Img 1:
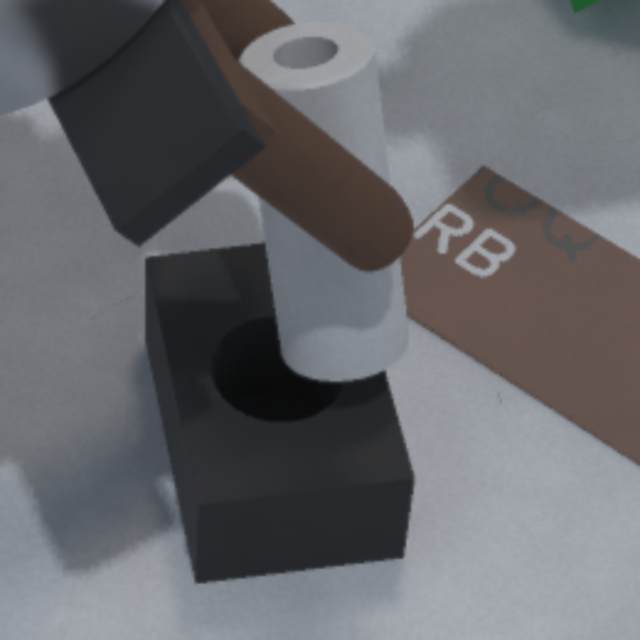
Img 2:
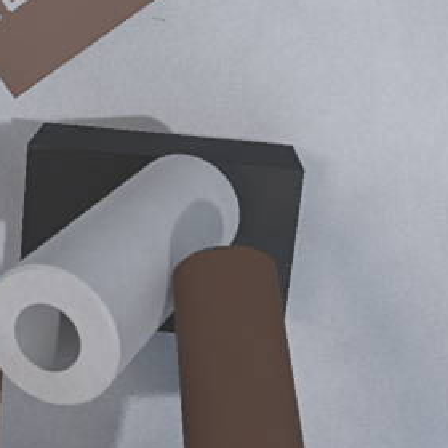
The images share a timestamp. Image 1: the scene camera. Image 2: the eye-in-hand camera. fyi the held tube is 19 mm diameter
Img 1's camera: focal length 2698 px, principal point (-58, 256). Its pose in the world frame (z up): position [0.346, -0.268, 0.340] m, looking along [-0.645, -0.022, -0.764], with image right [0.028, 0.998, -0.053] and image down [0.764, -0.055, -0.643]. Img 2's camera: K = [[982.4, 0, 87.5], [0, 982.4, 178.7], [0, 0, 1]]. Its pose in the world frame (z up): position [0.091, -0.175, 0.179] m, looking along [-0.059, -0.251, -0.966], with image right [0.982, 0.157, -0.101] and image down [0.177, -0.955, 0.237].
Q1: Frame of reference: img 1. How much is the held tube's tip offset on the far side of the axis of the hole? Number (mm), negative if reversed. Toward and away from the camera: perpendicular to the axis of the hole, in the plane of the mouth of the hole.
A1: -0.6

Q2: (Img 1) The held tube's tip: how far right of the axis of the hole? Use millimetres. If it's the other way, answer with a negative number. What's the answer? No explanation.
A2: +9.6

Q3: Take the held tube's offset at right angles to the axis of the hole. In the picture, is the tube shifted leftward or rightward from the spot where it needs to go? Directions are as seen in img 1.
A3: It's shifted rightward.

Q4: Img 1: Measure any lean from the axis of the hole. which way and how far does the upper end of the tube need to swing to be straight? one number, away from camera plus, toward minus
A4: -16.8°

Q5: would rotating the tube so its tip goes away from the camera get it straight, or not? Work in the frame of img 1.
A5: yes

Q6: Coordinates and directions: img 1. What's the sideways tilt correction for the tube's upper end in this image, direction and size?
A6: Right, 10.6°

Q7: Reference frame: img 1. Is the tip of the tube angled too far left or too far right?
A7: Too far right

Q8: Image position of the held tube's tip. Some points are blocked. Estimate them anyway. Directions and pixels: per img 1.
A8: (345, 344)

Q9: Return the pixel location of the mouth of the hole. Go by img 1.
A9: (278, 368)

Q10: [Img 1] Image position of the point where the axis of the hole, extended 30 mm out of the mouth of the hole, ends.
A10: (287, 240)

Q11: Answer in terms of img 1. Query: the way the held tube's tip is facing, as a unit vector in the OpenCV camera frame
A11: [0.19, 0.84, 0.51]

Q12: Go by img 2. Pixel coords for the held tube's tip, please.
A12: (184, 209)

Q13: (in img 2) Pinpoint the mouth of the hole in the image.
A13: (161, 244)

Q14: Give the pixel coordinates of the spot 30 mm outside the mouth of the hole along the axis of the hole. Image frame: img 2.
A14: (156, 306)

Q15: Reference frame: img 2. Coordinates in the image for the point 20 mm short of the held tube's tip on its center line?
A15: (138, 252)

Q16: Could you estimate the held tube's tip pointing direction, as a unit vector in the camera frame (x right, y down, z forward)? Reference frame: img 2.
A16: [0.42, -0.29, 0.86]

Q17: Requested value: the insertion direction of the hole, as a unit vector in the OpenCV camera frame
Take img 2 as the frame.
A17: [0.10, -0.24, 0.97]

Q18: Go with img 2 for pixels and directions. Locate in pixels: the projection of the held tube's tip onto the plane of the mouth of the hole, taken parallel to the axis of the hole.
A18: (184, 196)

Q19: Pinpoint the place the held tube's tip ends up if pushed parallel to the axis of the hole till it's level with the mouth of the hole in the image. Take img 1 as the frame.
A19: (341, 377)

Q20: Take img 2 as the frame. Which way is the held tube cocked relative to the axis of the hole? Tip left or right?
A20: Right

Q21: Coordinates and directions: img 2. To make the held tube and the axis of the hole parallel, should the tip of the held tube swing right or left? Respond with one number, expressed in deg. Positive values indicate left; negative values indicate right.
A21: +19.0

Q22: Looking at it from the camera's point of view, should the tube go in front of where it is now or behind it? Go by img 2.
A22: behind

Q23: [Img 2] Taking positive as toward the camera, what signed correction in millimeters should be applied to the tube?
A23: -9.0 mm
